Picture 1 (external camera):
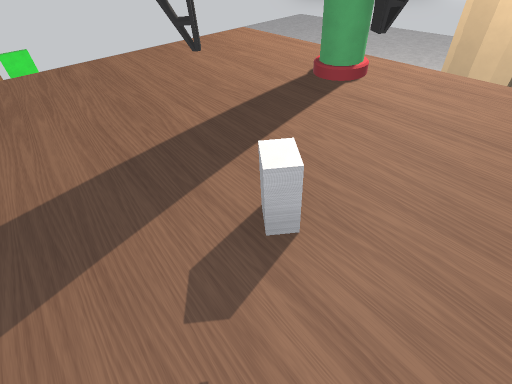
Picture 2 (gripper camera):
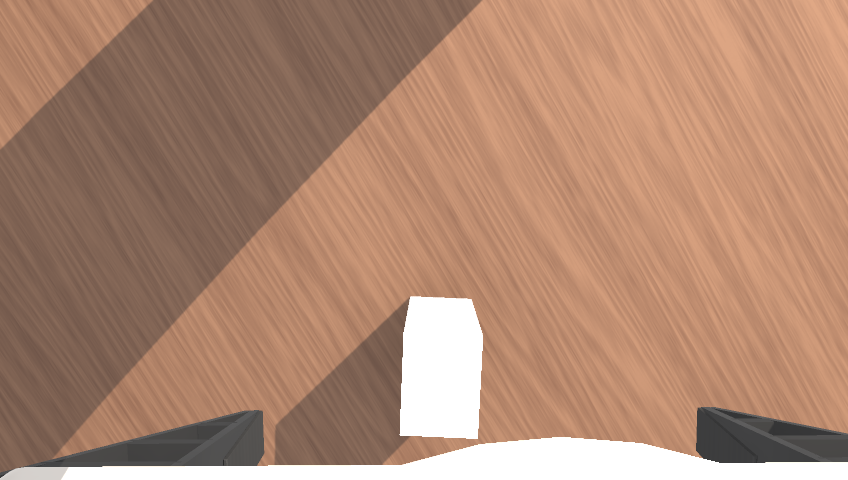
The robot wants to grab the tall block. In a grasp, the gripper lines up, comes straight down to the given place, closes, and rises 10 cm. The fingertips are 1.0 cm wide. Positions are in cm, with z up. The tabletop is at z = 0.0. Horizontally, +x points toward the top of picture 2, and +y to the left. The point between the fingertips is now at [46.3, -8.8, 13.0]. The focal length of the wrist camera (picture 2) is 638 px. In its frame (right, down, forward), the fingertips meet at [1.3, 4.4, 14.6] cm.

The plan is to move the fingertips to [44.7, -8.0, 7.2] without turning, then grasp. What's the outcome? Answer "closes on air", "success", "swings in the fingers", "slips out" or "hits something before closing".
closes on air

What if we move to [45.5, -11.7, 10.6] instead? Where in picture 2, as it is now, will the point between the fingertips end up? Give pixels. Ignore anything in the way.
[578, 422]

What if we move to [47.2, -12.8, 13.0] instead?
[652, 390]

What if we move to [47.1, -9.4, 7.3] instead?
[483, 332]

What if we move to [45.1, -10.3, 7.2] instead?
[510, 395]
